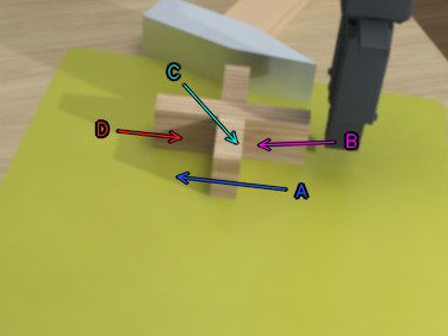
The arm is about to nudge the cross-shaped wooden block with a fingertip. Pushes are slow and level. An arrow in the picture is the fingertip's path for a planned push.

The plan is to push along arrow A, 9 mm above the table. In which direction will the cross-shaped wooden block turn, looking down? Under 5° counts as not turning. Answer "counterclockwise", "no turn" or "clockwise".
clockwise
